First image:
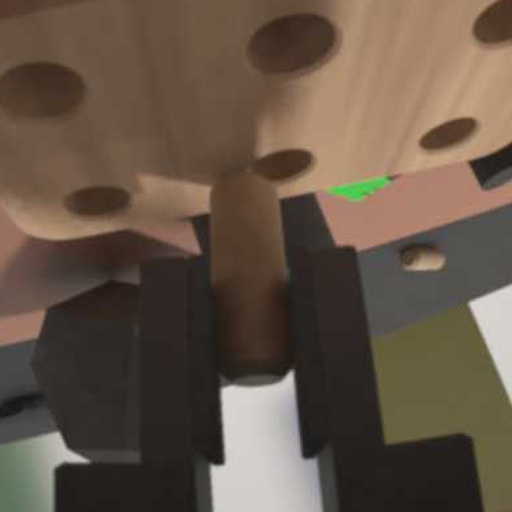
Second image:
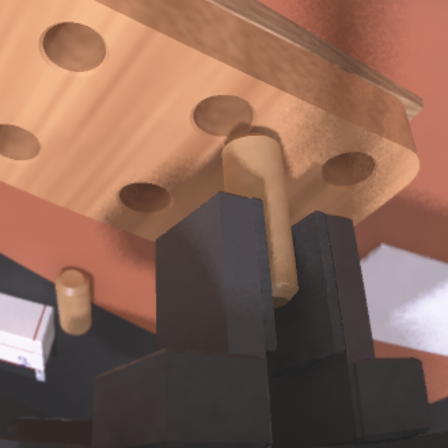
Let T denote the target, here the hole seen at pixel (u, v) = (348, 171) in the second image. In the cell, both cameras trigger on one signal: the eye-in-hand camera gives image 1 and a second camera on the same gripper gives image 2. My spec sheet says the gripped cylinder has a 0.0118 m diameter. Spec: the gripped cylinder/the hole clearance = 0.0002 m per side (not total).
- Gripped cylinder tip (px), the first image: (243, 184)
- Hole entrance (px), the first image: (97, 204)
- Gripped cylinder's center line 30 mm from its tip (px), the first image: (255, 354)
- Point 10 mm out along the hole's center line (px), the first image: (103, 257)
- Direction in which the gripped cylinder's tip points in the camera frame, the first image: [-0.08, -0.84, 0.53]
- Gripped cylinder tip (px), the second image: (250, 143)
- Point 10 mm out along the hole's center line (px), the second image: (354, 207)
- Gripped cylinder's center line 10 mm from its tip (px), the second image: (254, 185)
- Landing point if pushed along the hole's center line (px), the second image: (249, 135)
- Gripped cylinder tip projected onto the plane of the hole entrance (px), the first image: (240, 173)
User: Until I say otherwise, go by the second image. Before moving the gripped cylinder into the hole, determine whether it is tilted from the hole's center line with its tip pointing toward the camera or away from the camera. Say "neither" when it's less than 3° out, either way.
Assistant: Toward
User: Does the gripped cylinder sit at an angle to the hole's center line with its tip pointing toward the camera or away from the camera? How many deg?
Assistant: Toward, 10°
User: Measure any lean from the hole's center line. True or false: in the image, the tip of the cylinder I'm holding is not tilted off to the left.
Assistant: False
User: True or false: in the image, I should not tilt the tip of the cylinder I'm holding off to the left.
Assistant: True
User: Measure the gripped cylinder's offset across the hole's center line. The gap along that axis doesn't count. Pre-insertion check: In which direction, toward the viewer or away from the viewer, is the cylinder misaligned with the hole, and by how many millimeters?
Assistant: Toward the viewer, 16.4 mm
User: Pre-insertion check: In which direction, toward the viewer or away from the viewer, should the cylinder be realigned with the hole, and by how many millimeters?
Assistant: Away from the viewer, 16.4 mm
